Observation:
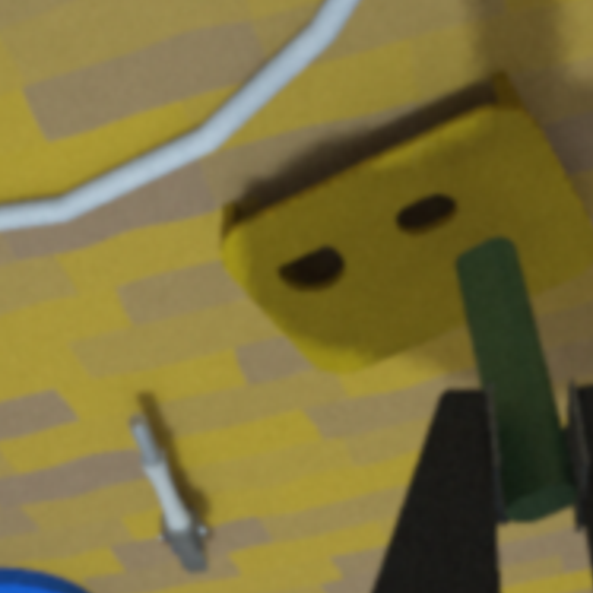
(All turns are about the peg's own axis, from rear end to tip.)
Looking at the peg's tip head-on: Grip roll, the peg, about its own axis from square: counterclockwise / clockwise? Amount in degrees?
29.9° clockwise
